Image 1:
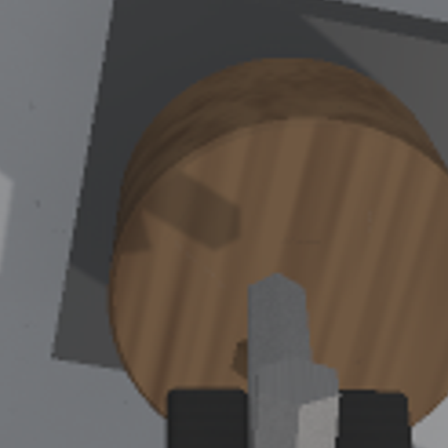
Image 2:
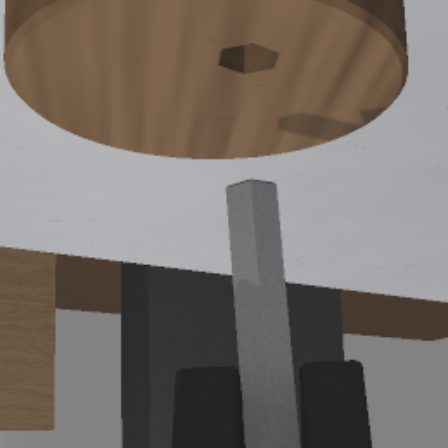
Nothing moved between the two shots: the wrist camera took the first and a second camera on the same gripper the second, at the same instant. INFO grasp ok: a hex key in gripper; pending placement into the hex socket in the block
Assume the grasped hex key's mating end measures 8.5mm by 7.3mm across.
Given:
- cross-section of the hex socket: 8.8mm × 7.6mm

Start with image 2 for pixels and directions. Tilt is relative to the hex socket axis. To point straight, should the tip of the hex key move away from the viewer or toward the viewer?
toward

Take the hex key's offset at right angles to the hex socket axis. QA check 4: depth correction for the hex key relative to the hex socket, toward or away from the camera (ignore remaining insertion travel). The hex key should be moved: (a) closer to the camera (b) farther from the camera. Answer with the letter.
a

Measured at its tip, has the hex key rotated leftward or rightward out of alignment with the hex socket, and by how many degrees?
Leftward, 2.6°

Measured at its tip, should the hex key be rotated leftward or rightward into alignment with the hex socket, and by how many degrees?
Rightward, 2.6°

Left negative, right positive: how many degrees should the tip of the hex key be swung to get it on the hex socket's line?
2.6°

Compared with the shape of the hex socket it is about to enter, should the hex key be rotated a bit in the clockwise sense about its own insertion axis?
Yes

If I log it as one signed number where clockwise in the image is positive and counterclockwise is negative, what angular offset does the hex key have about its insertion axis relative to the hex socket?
-10.1°

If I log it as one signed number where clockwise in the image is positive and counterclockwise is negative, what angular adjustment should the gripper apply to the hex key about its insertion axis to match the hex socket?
10.1°
